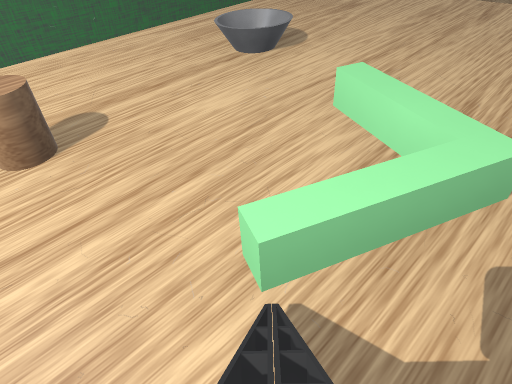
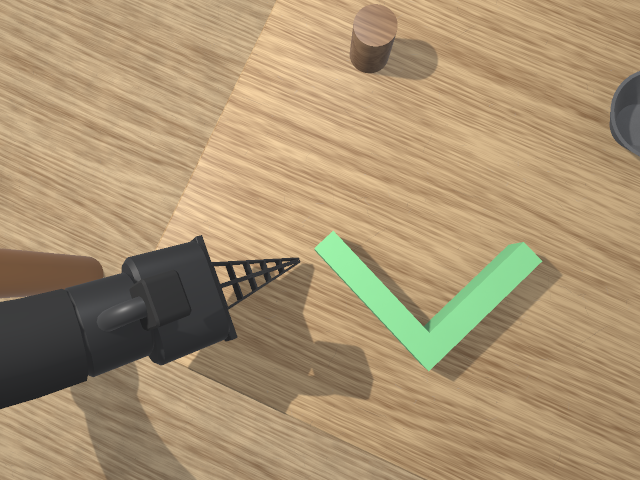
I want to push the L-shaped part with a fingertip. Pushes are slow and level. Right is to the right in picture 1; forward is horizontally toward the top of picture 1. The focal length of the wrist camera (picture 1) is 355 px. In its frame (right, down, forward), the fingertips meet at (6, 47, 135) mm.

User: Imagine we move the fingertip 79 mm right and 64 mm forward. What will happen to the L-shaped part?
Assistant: It slides along with almost no turn.

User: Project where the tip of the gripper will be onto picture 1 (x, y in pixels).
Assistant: (420, 198)

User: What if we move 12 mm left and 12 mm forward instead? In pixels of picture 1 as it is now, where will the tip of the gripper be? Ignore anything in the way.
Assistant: (242, 288)

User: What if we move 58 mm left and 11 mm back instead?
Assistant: (114, 345)
